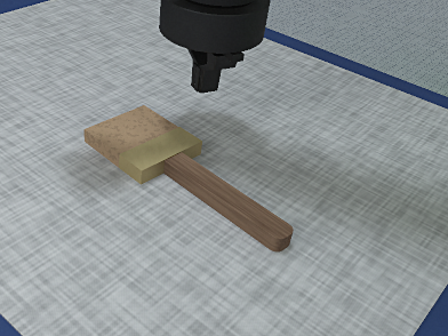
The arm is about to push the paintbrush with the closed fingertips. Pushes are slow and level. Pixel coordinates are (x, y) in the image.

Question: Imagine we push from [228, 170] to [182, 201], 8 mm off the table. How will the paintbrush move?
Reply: It slides, and turns clockwise by about 30° (seen from above).
